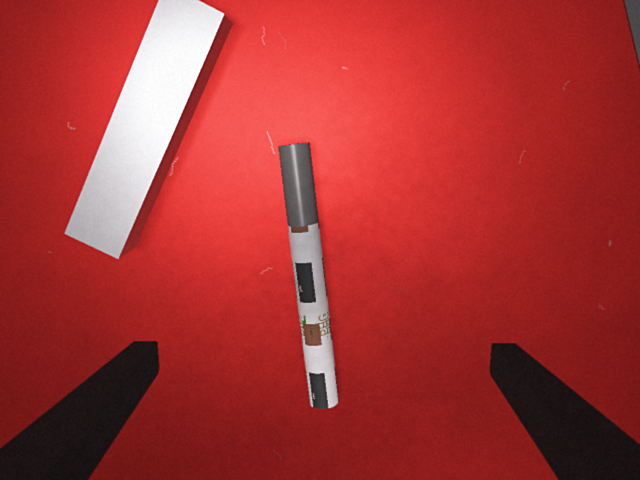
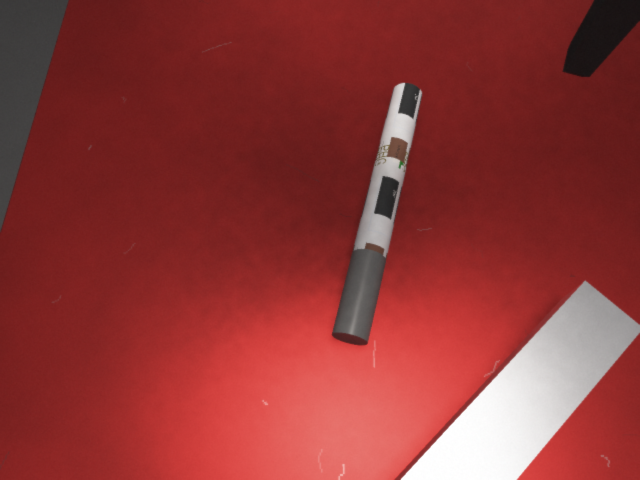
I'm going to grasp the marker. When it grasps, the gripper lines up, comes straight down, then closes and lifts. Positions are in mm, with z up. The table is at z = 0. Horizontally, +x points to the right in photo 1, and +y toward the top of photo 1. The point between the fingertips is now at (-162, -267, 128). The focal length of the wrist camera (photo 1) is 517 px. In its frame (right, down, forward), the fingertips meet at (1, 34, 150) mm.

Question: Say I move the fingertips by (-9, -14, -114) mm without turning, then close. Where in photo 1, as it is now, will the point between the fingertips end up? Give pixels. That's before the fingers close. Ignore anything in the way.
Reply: (307, 284)

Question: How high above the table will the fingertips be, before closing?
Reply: 14 mm

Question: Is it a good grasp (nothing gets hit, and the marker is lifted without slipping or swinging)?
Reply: No
